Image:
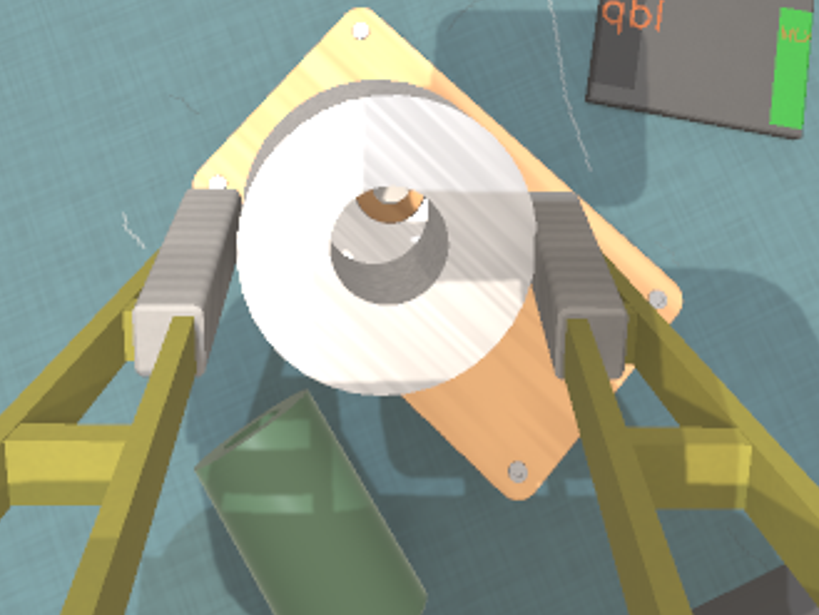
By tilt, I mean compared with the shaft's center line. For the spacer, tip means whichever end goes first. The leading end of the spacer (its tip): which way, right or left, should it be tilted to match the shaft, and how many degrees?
Right, 6°

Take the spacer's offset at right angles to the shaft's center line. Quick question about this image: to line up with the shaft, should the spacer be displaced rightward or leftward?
It should be displaced rightward.

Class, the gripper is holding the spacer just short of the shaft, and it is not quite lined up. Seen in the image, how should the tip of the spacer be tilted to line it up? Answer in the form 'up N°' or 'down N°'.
down 14°

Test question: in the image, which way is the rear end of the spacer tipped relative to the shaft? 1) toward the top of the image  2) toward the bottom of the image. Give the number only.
2

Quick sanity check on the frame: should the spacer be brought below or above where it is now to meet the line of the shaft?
Above
